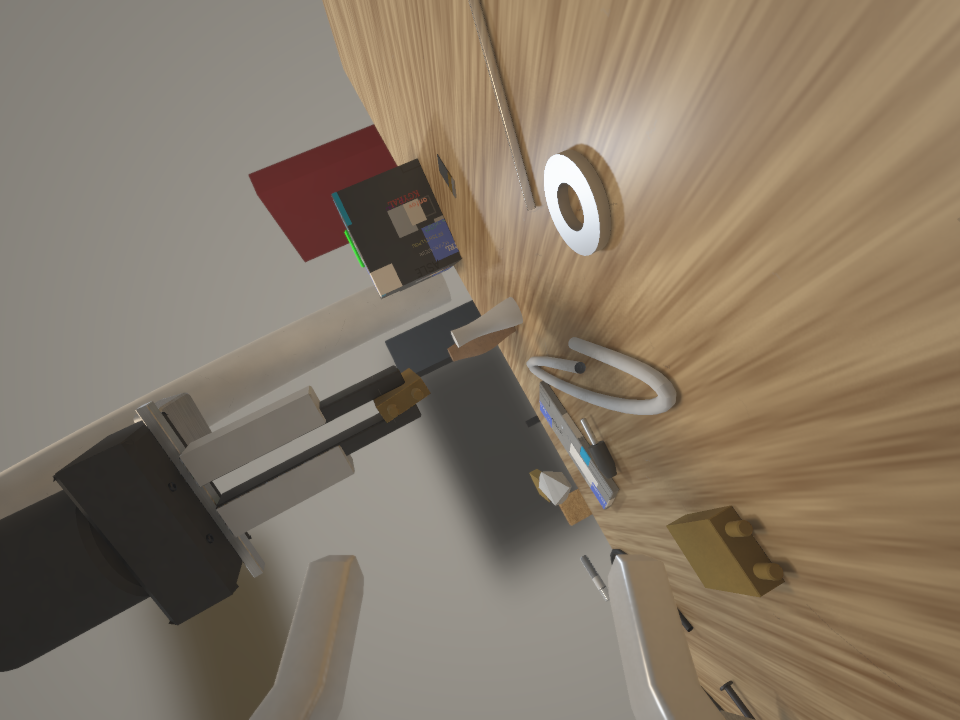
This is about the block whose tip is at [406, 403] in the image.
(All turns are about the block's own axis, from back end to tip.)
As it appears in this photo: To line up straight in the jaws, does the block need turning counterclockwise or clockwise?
Clockwise
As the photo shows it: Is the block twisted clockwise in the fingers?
No
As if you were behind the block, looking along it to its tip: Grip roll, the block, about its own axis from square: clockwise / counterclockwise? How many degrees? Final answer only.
7 degrees clockwise
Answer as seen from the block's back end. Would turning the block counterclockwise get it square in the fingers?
Yes
